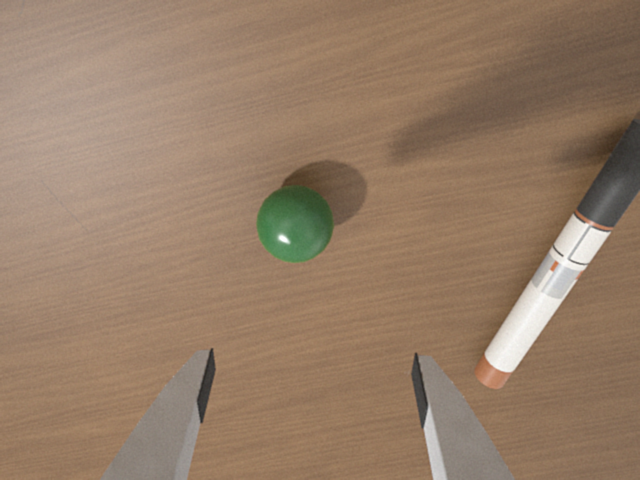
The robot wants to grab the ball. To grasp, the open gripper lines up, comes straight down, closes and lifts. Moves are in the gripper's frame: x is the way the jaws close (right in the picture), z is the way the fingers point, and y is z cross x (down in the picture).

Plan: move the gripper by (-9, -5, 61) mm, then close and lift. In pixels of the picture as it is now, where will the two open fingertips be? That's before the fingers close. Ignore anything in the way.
(220, 233) and (368, 237)

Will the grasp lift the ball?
No.

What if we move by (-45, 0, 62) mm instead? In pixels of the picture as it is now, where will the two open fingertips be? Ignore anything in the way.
(128, 239) and (273, 243)

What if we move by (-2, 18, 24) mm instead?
(226, 343) and (390, 347)

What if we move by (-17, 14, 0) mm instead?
(163, 391) and (351, 395)
